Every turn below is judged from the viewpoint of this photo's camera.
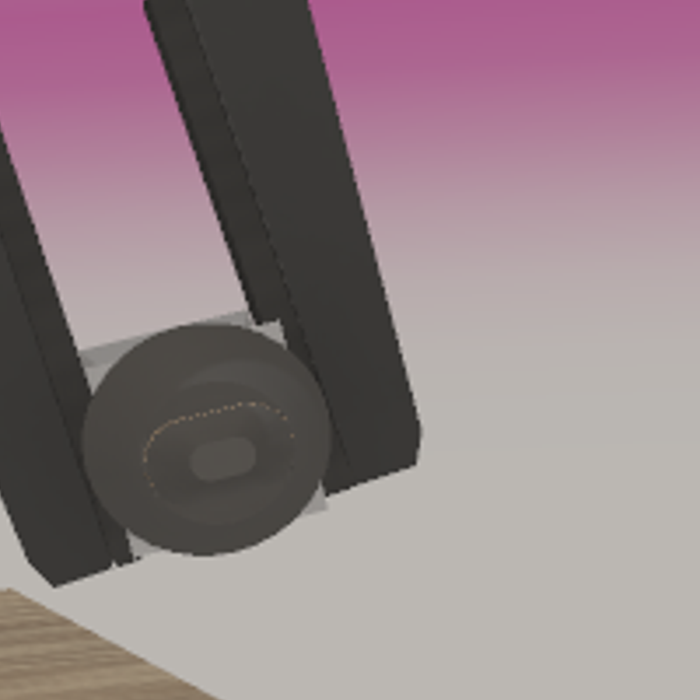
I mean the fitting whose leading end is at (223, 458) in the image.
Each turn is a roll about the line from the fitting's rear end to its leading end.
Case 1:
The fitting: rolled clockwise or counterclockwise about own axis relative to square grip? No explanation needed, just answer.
clockwise

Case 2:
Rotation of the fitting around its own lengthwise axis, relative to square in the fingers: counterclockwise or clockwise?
clockwise
